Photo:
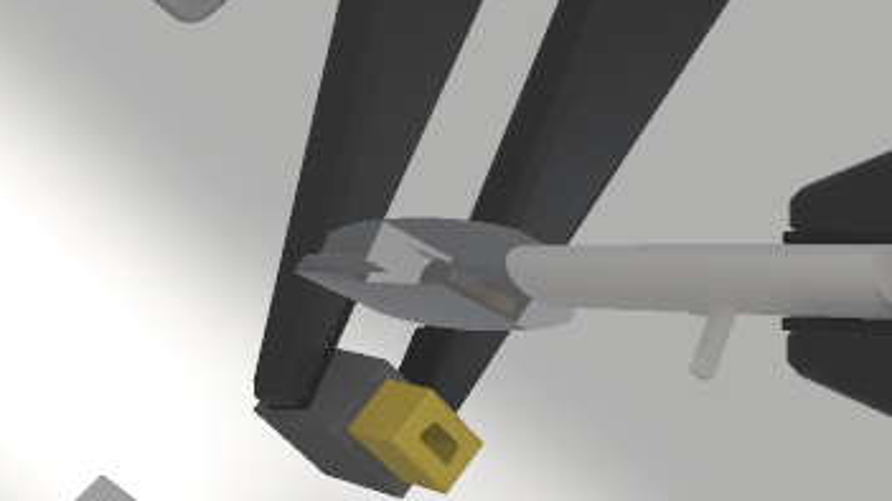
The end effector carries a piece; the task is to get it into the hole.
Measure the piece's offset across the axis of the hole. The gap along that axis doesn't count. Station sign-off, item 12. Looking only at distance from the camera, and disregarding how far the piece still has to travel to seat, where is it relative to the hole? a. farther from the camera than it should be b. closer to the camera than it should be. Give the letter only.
b

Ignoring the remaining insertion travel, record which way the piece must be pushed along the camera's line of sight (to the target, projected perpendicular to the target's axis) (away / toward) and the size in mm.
Away, 21 mm

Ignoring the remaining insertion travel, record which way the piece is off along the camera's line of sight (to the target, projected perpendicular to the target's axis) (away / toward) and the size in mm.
Toward, 21 mm

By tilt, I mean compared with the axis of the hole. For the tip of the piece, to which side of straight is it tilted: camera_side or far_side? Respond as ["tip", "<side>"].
["tip", "far_side"]

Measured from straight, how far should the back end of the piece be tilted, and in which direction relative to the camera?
6°, away from the camera

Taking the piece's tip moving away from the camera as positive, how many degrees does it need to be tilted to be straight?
-6°

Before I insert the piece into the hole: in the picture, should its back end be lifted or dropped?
Dropped

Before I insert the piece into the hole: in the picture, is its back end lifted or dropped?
Lifted

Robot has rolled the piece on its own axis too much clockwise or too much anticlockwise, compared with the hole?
anticlockwise

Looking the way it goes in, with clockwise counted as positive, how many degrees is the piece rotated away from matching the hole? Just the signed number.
-16

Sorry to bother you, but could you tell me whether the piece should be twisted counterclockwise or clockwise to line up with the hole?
Clockwise

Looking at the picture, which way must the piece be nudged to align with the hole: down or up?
Down
